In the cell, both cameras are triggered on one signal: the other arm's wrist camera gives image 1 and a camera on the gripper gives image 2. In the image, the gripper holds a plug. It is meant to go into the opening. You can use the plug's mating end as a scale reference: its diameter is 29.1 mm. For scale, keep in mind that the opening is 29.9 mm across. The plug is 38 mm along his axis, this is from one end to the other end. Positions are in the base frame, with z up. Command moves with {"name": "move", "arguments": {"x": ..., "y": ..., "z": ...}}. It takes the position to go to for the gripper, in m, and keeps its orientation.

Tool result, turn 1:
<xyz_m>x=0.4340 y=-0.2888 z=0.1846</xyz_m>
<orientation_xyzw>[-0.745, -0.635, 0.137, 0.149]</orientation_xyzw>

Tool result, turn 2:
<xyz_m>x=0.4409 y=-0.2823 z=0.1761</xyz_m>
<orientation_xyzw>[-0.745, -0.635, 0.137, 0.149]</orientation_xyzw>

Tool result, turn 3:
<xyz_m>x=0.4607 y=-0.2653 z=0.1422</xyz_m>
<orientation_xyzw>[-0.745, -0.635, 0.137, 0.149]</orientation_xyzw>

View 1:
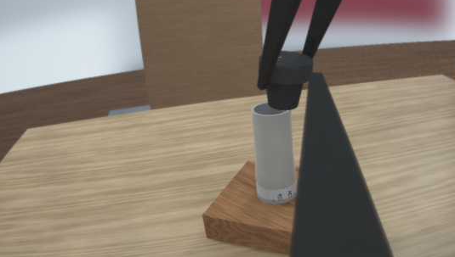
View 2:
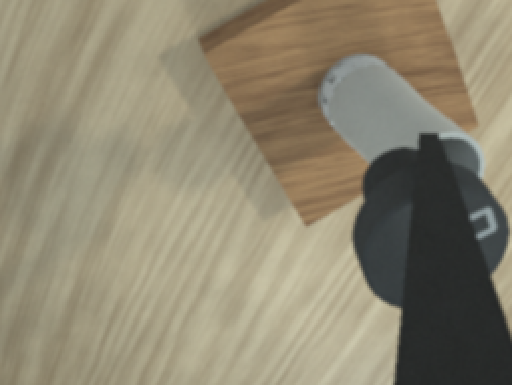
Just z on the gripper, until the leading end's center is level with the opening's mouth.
{"name": "move", "arguments": {"x": 0.4607, "y": -0.2653, "z": 0.1310}}
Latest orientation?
[-0.745, -0.635, 0.137, 0.149]
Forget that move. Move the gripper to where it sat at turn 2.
{"name": "move", "arguments": {"x": 0.4409, "y": -0.2823, "z": 0.1761}}
